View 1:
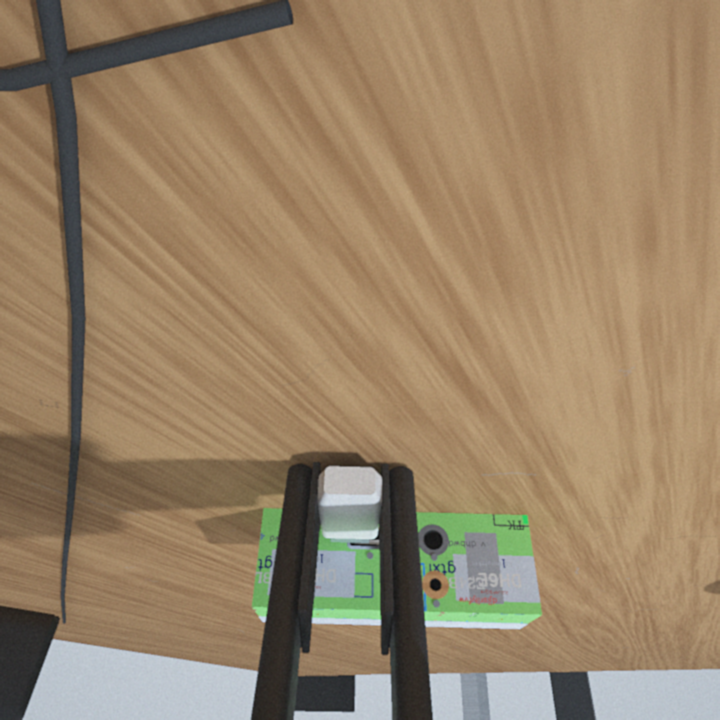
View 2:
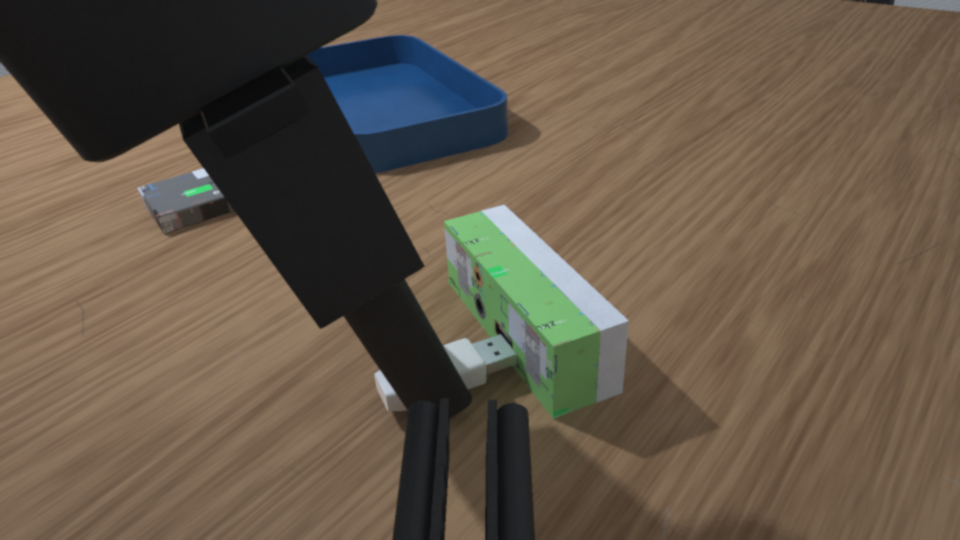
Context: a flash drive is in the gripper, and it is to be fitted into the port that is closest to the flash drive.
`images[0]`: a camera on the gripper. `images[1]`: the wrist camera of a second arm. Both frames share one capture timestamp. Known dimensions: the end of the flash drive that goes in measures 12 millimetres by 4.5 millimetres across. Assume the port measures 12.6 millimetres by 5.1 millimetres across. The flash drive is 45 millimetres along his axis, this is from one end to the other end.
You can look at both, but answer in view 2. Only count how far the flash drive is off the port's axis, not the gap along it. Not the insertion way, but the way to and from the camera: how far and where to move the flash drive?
4 mm farther from the camera
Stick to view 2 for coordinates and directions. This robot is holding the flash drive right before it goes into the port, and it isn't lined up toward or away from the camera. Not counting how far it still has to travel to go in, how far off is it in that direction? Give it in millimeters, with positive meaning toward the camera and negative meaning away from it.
+4 mm
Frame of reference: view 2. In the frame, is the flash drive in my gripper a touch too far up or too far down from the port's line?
down
